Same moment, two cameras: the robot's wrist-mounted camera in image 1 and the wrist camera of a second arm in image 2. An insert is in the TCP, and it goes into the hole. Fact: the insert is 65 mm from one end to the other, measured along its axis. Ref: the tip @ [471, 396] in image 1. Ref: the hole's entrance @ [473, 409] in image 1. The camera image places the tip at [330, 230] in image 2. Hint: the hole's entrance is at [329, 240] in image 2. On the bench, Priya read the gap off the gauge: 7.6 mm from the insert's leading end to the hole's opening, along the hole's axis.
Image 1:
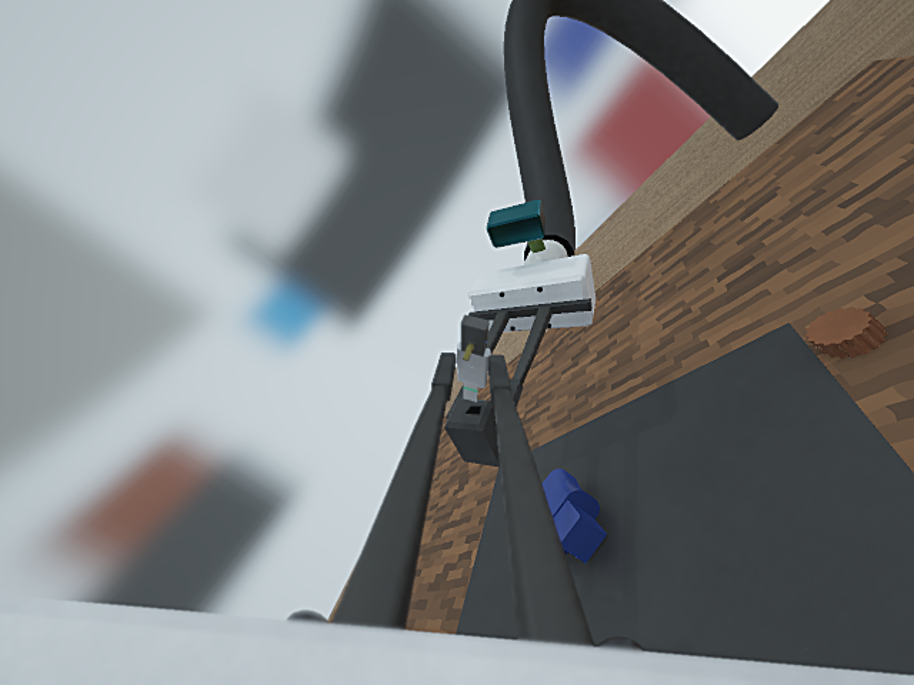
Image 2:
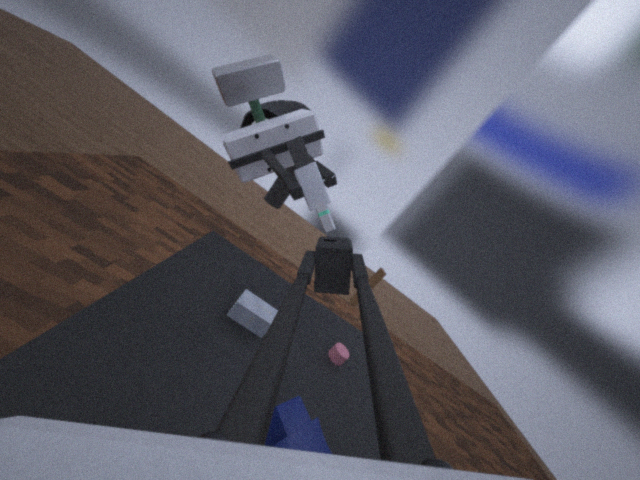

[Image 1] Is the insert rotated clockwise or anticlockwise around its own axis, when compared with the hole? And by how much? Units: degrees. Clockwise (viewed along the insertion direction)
Can't tell exactly from this view: probably between 24.0° clockwise and 8.0° anticlockwise. I'd look again from closer, or from another side.

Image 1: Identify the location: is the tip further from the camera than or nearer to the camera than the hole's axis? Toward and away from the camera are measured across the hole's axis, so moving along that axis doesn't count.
further

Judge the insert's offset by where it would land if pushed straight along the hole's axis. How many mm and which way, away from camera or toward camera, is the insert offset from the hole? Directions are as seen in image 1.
2.4 mm away from the camera.

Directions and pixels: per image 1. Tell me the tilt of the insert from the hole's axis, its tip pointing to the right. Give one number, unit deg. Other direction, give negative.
-12.8

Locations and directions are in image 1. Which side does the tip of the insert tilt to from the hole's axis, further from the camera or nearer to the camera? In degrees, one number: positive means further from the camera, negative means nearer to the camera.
+24.4

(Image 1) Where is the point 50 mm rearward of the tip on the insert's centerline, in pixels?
[473, 344]

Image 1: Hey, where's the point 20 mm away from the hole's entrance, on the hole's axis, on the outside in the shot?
[462, 385]

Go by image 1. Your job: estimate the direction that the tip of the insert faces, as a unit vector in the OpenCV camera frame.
[0.01, 0.61, 0.79]

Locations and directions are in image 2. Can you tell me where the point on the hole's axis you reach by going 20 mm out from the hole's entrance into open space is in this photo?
[331, 212]

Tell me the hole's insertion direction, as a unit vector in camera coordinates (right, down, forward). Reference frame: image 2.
[-0.04, 0.96, 0.28]

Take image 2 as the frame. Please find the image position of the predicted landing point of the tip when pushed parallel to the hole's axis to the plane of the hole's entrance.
[329, 241]

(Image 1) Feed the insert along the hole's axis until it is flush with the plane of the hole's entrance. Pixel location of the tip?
[475, 405]

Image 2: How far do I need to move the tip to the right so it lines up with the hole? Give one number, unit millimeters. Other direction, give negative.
0.0
